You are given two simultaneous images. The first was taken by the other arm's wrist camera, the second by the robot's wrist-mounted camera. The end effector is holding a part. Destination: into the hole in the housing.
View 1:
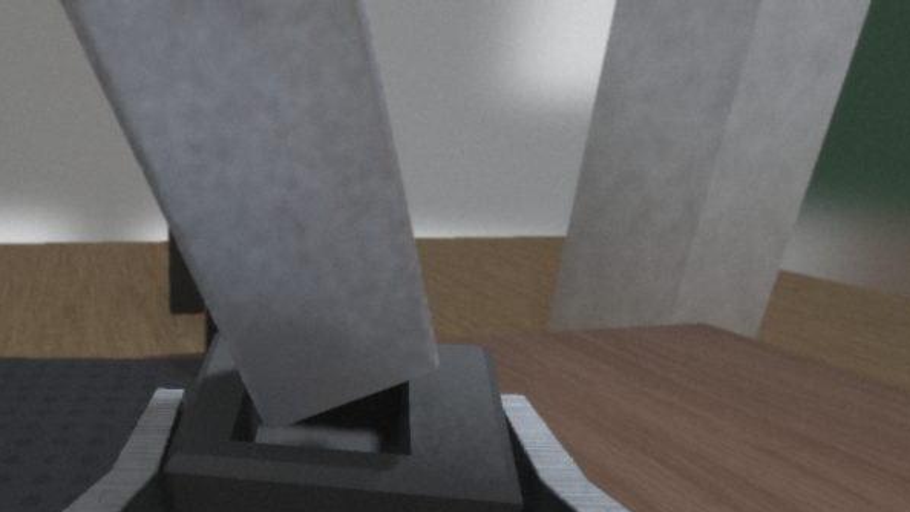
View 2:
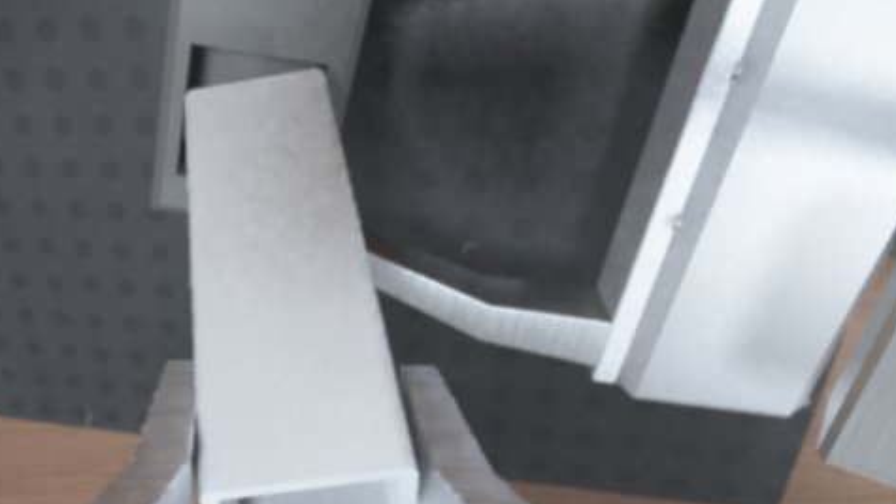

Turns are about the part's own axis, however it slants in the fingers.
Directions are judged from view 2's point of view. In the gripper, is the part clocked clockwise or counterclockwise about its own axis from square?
Counterclockwise
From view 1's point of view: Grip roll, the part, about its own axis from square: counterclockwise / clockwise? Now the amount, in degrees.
Counterclockwise, 9°
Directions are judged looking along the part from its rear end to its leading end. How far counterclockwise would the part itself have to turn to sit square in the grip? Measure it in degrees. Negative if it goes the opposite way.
-9
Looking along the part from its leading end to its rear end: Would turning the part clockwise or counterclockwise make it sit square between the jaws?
Counterclockwise
